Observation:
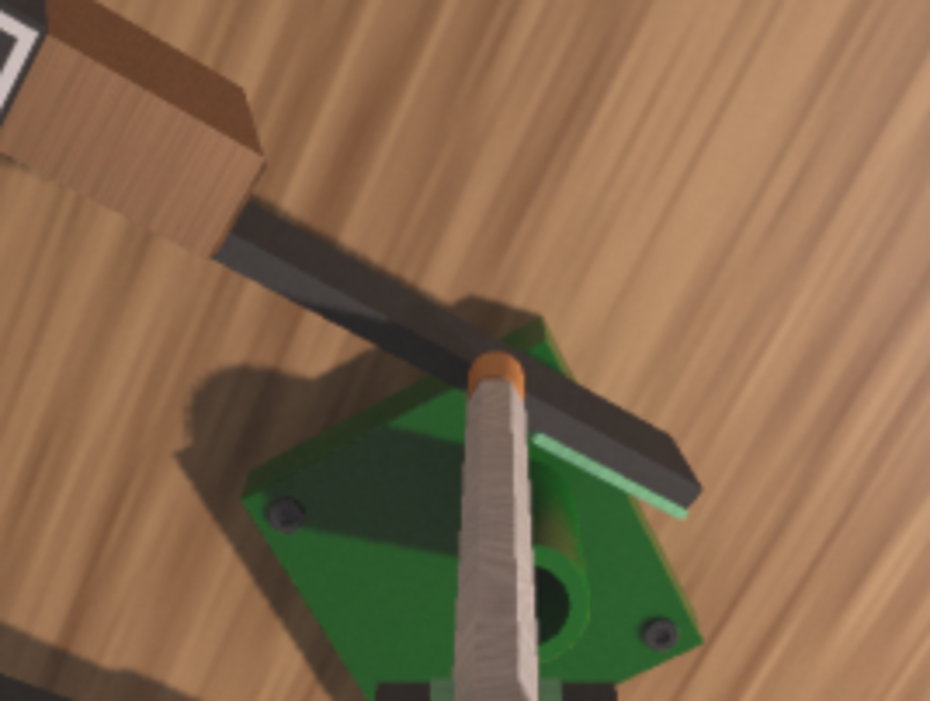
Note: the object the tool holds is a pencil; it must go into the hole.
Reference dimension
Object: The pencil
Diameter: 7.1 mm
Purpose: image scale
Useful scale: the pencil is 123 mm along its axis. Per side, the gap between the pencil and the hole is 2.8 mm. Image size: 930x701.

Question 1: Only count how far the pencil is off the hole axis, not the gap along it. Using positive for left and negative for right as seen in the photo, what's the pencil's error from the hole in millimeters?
+1.8 mm

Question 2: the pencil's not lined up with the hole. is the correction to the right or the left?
to the right

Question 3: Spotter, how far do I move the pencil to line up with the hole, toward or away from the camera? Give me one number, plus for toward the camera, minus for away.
-32.8 mm

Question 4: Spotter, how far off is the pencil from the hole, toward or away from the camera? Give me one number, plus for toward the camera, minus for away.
+32.8 mm

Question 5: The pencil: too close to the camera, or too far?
Too close
